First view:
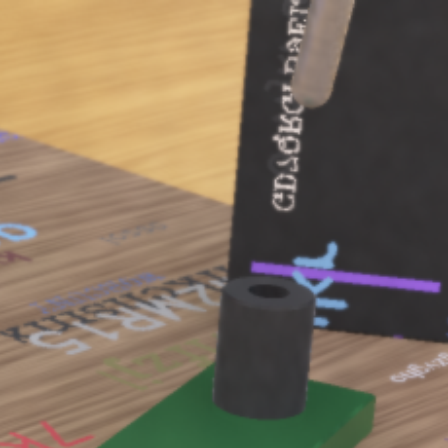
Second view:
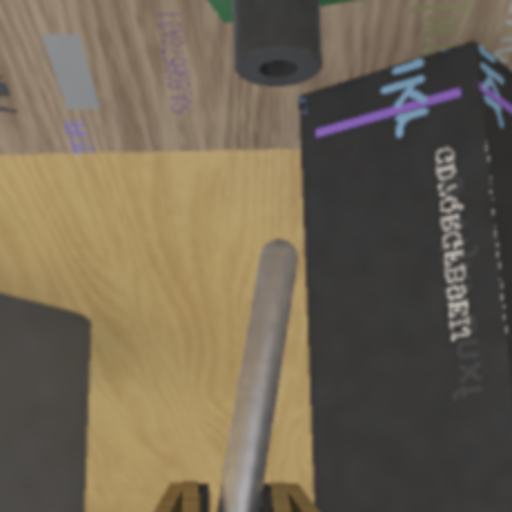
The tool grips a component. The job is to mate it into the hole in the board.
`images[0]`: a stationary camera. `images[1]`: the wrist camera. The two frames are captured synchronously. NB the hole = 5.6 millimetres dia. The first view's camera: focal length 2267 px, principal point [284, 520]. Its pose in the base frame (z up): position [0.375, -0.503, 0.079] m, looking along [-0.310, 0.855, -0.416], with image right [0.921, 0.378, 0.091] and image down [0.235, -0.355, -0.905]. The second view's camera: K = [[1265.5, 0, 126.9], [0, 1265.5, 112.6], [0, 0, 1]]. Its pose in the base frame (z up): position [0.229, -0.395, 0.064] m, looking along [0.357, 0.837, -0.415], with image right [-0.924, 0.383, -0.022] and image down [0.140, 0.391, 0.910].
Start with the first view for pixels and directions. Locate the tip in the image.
[306, 105]
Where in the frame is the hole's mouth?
[269, 291]
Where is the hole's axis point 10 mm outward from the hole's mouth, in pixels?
[275, 218]
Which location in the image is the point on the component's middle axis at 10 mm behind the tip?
[324, 32]
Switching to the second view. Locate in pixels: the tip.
[281, 240]
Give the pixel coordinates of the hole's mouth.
[278, 68]
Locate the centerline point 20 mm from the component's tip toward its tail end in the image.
[259, 381]
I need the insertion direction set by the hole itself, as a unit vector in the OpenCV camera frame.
[0.02, -0.91, 0.41]
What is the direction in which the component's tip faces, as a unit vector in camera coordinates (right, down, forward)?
[0.20, -0.90, 0.39]
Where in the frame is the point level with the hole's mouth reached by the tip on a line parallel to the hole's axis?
[277, 81]
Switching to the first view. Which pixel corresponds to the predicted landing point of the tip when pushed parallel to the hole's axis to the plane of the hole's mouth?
[289, 285]
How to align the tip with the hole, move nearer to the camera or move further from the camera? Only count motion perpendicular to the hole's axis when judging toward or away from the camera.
Nearer
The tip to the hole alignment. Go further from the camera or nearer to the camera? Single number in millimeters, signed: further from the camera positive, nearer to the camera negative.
-3.1
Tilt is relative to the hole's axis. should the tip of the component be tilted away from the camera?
no
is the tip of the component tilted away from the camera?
yes
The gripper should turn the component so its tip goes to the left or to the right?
So the tip goes to the right.
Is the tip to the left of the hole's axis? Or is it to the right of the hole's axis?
Right
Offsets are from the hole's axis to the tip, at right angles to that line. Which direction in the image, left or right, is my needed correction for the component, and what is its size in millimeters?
Left, 2.6 mm
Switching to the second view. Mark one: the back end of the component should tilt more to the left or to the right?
right
